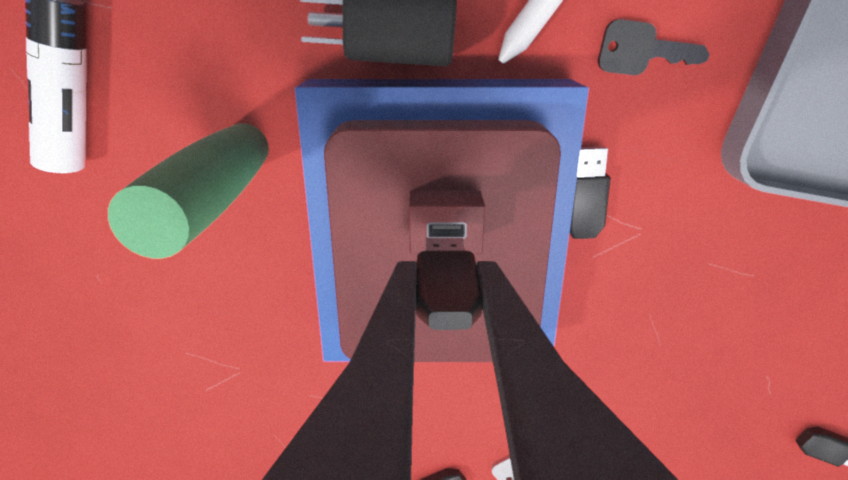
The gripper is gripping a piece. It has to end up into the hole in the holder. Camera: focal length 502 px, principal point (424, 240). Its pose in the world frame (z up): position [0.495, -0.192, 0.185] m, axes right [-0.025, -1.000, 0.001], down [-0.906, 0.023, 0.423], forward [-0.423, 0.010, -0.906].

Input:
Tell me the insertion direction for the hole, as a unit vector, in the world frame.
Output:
[0.00, 0.00, -1.00]
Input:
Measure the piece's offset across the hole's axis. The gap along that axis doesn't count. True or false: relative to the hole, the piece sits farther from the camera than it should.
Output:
False
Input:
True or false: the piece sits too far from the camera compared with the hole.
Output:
False
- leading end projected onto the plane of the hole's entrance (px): (442, 228)
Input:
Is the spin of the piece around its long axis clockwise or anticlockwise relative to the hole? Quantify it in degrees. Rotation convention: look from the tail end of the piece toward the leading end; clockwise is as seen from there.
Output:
0 degrees
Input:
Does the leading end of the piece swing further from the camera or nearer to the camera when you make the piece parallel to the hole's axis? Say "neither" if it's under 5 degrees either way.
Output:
neither
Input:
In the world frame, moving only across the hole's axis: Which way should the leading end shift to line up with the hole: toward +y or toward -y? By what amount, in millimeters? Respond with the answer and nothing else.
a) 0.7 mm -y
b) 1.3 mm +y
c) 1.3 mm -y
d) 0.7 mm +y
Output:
c
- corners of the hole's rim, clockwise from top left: (428, 224), (465, 224), (464, 237), (428, 237)
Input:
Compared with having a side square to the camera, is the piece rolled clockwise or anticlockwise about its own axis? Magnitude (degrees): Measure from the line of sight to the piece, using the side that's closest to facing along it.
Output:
clockwise, 5 degrees
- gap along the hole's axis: 11.5 mm
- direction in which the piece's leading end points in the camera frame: [0.00, -0.47, 0.88]
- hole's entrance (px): (446, 230)
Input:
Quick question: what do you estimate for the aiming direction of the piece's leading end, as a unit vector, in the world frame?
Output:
[0.05, 0.00, -1.00]
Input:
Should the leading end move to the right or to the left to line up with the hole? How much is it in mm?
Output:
right, 1.3 mm
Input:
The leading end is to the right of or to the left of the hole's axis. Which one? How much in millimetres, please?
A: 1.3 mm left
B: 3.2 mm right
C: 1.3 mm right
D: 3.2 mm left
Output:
A
